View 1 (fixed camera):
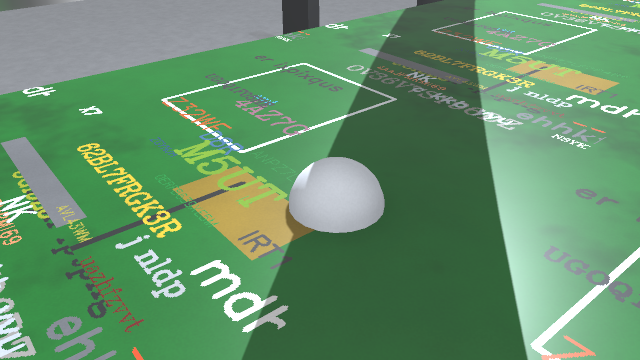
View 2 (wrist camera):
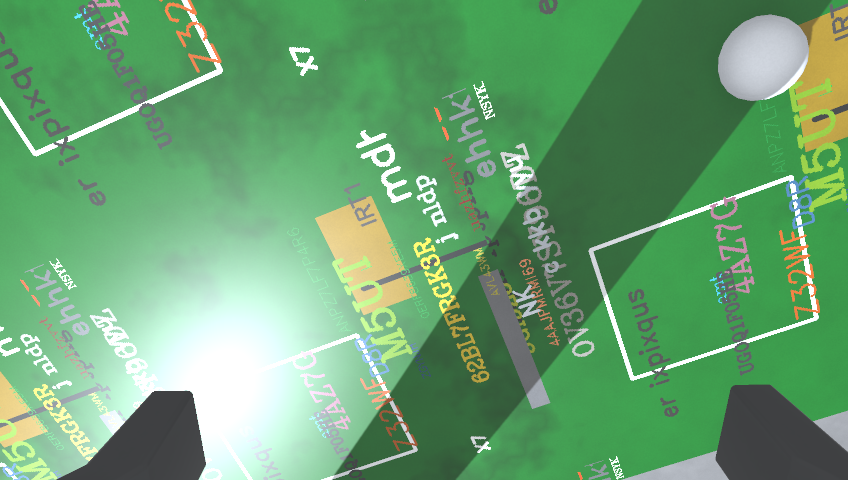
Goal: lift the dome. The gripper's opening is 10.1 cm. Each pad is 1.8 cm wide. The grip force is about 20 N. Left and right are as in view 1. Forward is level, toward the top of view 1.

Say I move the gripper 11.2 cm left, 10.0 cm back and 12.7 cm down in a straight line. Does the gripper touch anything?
No.
